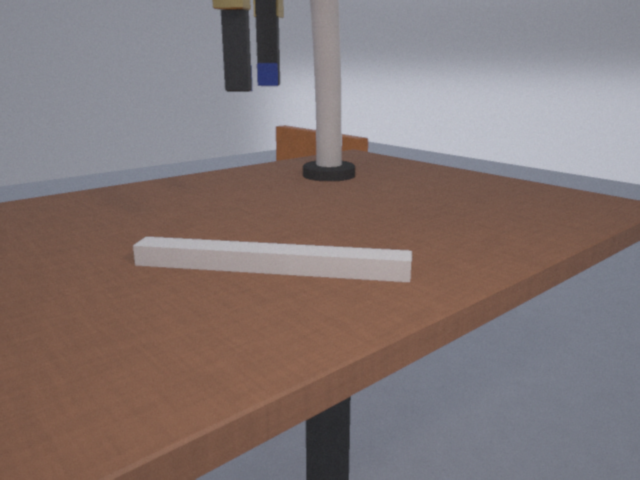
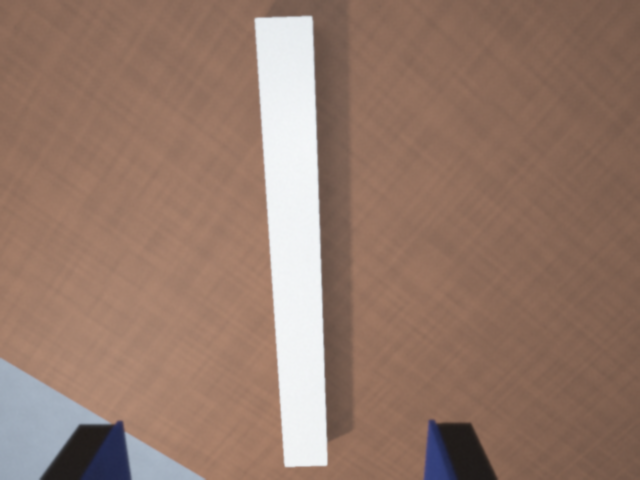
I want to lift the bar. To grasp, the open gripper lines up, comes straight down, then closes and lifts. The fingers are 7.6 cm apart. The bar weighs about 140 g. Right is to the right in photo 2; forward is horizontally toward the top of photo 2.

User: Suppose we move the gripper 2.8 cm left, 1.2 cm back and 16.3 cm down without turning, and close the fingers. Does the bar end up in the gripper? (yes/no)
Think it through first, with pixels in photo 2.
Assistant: Open fingertips: (189, 269) and (316, 269)
Their height above the table: 0.5 cm
Way in: a finger hits the bar at (318, 262).
Answer: no
